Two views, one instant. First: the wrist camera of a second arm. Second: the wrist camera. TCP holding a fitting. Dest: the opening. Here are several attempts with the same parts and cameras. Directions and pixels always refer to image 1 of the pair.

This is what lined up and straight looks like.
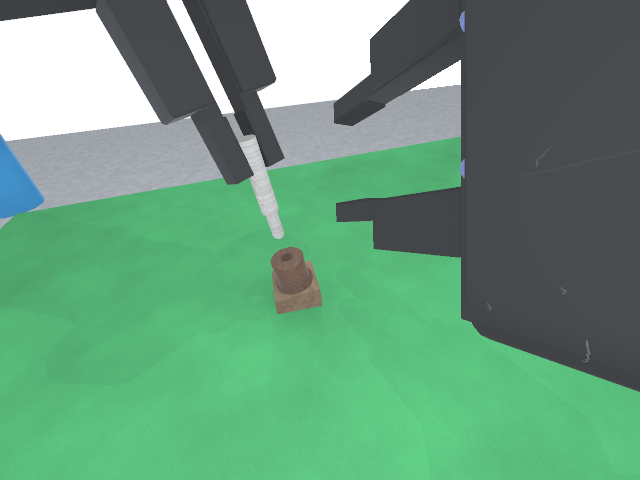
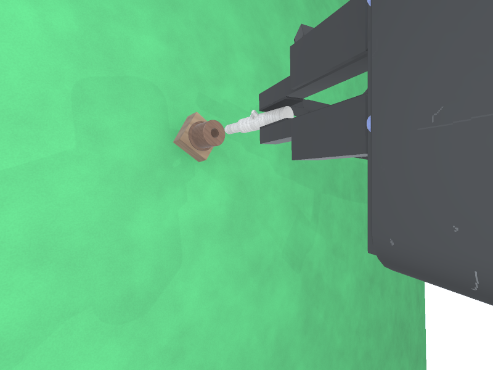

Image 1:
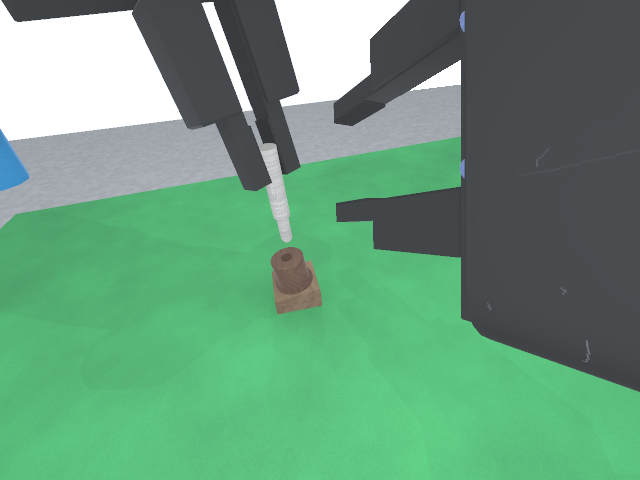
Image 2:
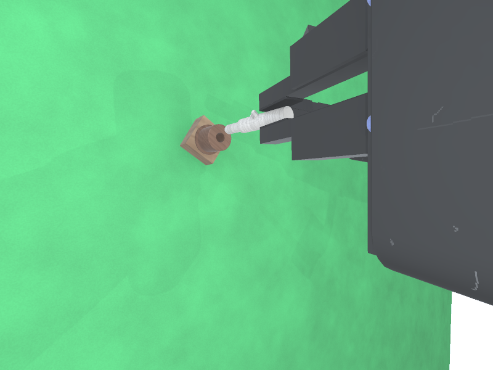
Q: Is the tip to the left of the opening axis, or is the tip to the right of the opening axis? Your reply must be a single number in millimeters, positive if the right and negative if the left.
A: 3.5

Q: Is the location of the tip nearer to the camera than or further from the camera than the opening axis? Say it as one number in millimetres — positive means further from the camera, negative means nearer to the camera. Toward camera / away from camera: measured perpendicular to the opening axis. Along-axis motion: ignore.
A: 2.2

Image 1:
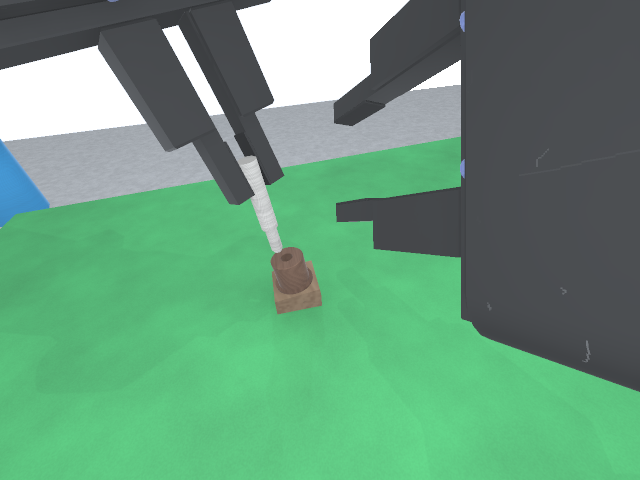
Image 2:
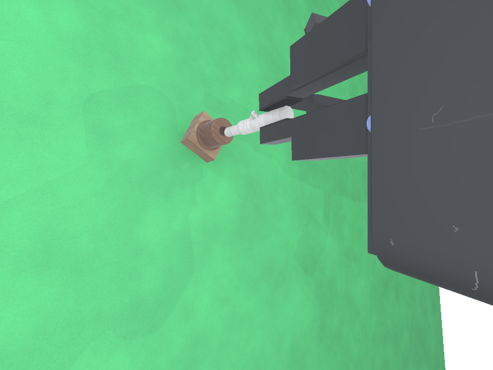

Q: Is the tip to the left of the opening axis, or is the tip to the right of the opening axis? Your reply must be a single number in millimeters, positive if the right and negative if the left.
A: -3.2

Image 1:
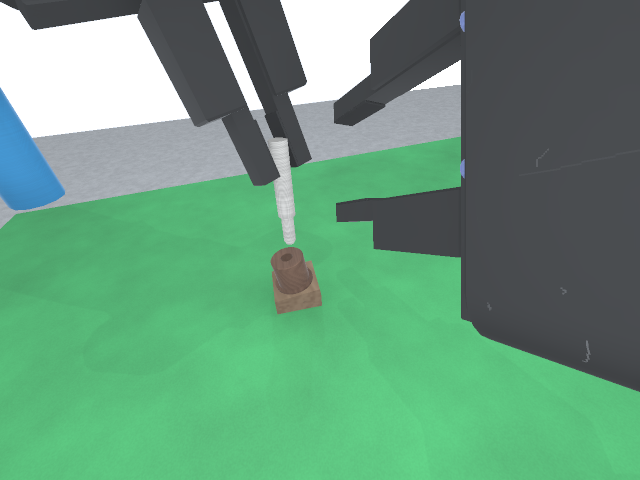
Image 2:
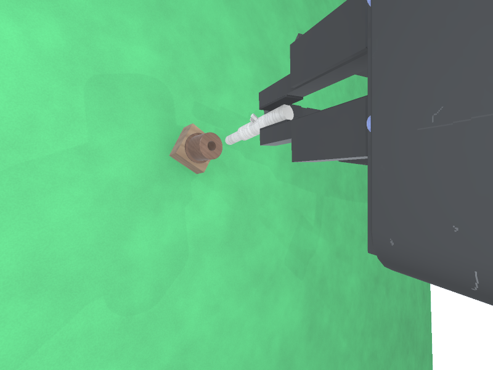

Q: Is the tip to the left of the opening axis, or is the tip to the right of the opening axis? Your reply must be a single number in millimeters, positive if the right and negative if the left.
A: 4.6

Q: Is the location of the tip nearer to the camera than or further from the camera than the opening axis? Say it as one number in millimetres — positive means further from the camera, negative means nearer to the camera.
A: -3.8

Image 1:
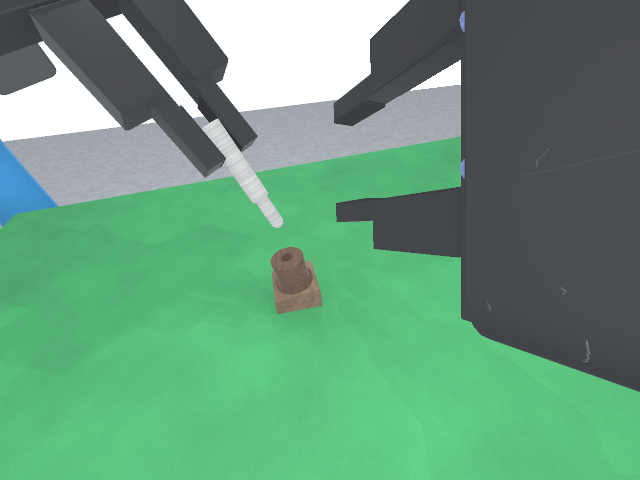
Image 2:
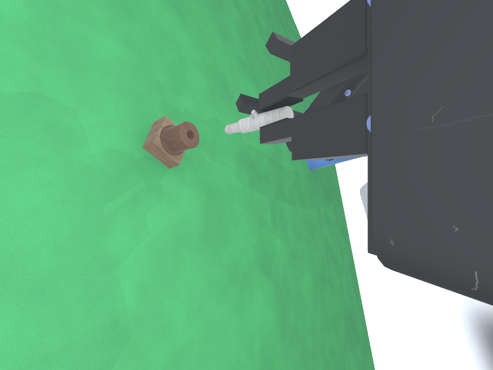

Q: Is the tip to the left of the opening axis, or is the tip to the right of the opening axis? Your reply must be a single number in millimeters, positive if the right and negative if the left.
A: 2.0

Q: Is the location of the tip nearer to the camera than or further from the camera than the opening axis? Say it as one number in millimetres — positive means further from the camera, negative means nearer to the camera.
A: -8.0

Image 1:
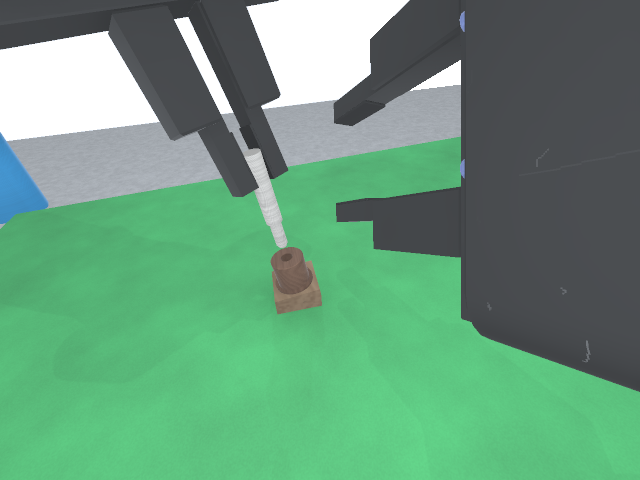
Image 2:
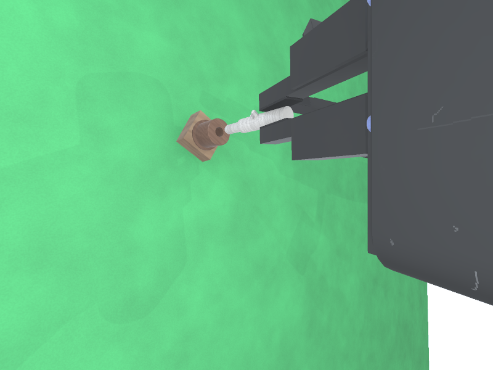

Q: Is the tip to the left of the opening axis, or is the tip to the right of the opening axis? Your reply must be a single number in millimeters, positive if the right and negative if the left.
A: 0.2

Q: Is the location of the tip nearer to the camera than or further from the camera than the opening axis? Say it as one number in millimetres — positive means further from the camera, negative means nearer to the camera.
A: -0.1
